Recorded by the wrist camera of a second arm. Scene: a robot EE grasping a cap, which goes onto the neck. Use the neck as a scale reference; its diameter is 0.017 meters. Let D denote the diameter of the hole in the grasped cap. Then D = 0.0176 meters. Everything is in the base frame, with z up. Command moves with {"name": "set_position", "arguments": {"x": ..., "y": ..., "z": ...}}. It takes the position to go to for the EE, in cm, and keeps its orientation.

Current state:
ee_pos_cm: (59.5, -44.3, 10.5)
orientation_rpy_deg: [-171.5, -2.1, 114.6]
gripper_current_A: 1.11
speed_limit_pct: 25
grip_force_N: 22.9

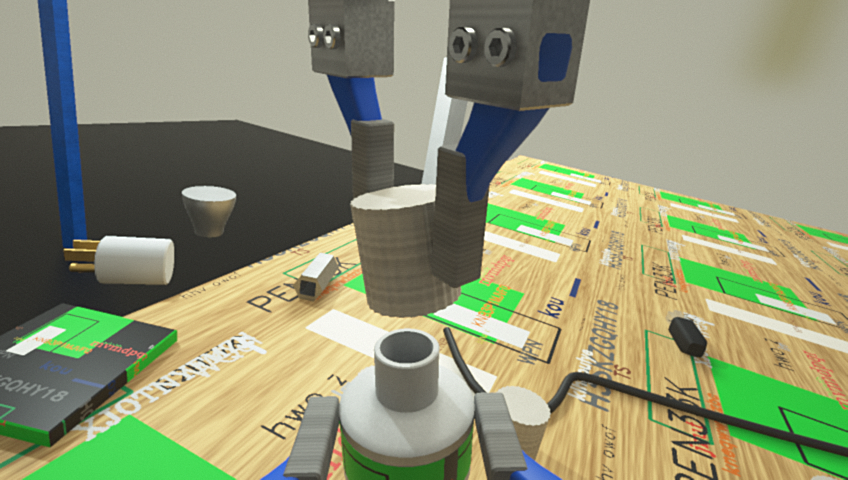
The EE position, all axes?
(59.5, -44.3, 10.5)
